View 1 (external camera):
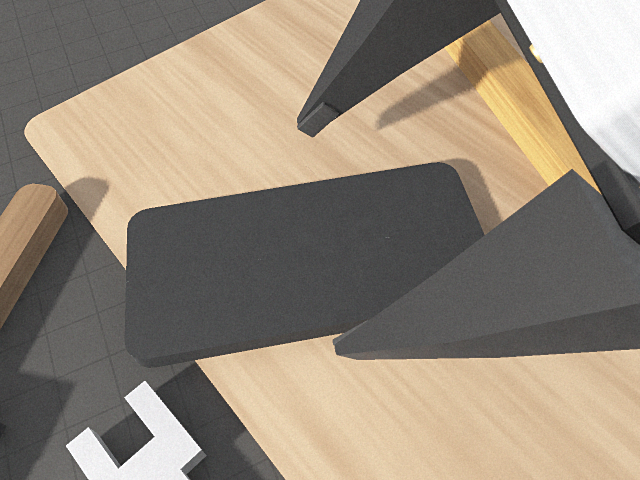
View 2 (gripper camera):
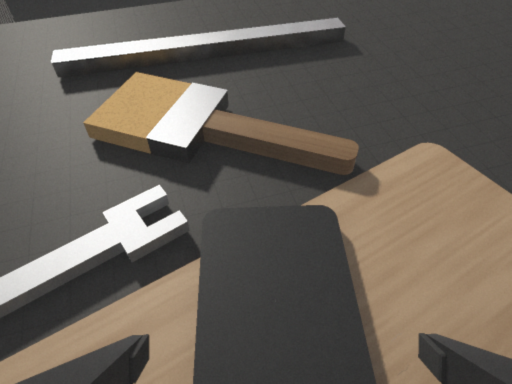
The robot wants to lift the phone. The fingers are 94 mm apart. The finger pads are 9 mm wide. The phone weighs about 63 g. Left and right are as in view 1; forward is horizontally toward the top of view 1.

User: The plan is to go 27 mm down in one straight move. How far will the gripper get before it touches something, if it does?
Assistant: About 22 mm
